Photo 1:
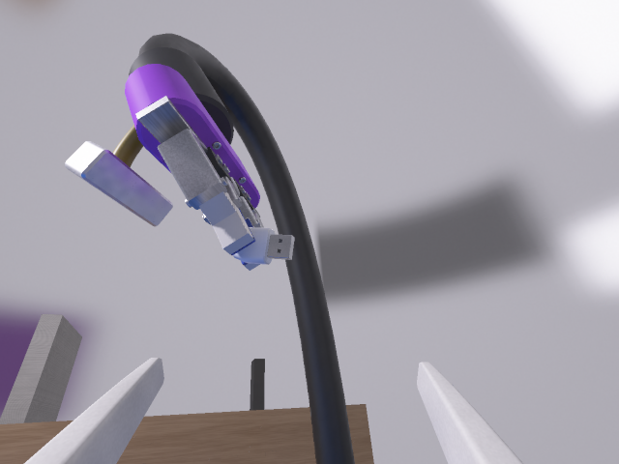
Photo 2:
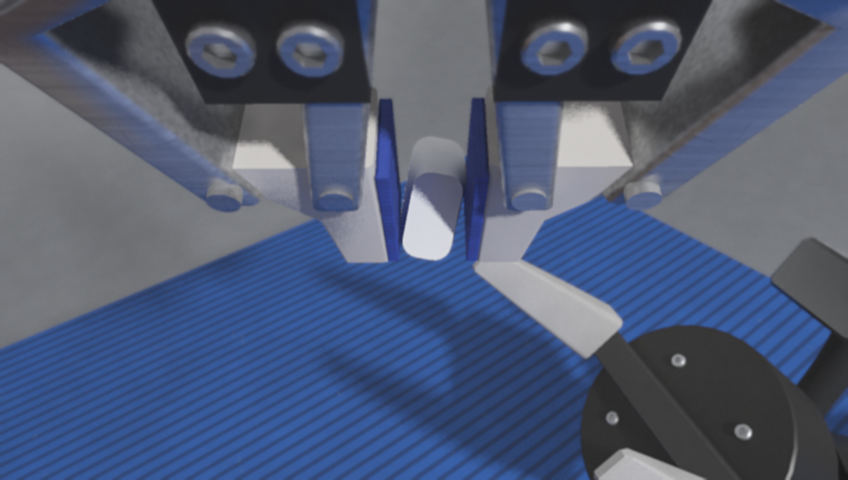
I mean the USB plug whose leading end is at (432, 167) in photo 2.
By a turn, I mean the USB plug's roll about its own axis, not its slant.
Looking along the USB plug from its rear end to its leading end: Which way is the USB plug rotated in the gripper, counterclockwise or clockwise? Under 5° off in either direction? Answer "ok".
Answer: clockwise
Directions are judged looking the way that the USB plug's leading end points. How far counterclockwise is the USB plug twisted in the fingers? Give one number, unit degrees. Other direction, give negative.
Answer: -11.3
